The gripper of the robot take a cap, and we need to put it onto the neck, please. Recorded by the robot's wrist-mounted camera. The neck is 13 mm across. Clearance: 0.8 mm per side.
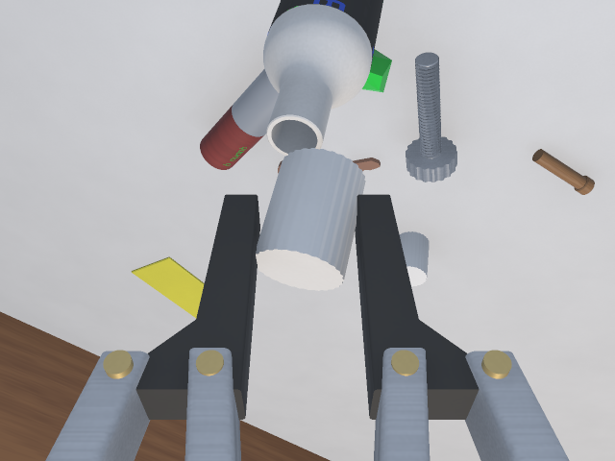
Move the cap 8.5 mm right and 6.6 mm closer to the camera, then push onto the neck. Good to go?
Not yet. That move goes the wrong way. Swing the cap's tail end 12 deg closer to the camera, pivoting on its leading end. Move the cap 8.5 mm left and 6.6 mm closer to the camera. Then guide it straight on.
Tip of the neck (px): (294, 138)
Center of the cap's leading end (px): (323, 173)
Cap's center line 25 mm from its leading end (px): (298, 270)
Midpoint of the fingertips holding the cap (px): (307, 212)
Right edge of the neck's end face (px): (322, 145)
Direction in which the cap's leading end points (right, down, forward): [0.23, -0.87, 0.44]
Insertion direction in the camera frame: [0.18, -0.77, 0.62]
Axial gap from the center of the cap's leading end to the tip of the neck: 2.2 mm
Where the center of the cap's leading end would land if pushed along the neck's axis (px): (324, 167)
